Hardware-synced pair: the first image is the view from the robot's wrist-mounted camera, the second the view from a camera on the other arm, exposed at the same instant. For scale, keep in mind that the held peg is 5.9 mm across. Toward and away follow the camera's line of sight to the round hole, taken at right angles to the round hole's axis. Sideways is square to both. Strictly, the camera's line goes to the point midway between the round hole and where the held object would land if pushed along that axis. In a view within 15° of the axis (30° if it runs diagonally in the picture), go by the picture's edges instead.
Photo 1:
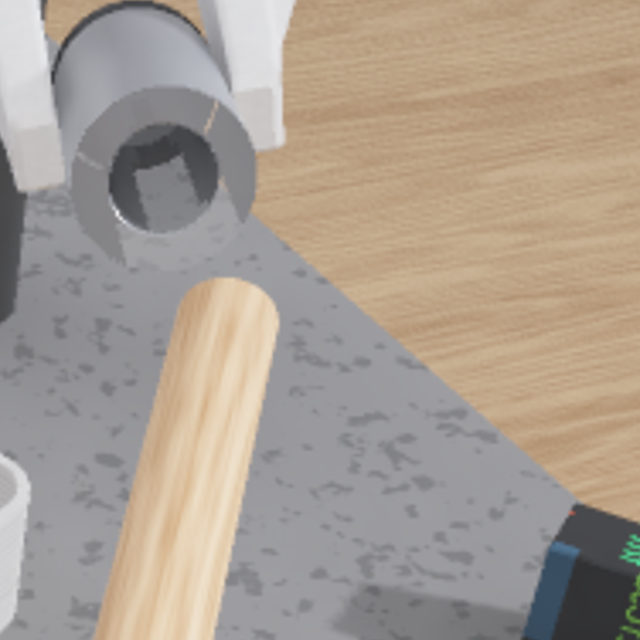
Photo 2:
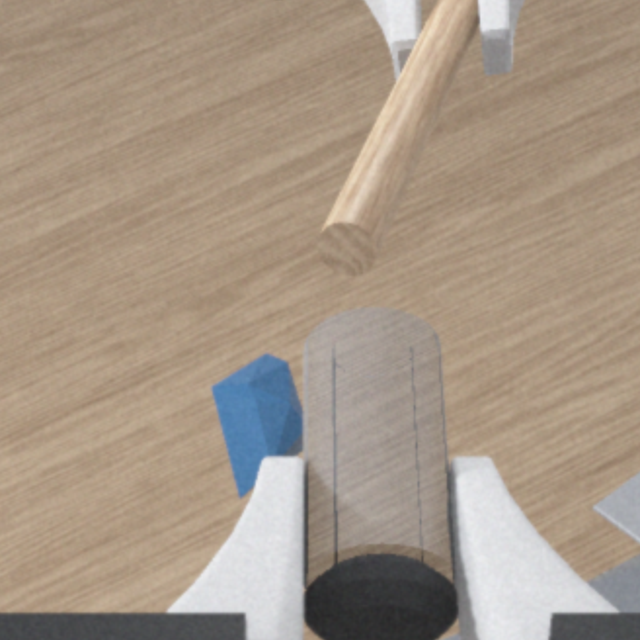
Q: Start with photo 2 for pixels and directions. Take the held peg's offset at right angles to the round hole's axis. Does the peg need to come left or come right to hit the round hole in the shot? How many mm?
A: Right, 2.0 mm
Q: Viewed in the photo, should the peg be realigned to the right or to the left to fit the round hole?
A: Right
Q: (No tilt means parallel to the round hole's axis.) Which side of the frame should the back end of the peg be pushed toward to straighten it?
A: Left
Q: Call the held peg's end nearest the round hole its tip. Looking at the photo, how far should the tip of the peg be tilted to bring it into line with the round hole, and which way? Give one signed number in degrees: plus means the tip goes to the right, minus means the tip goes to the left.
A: 15°
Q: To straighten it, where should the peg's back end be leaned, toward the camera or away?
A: It should be leaned toward the camera.
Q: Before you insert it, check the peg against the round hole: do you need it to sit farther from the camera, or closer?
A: Closer
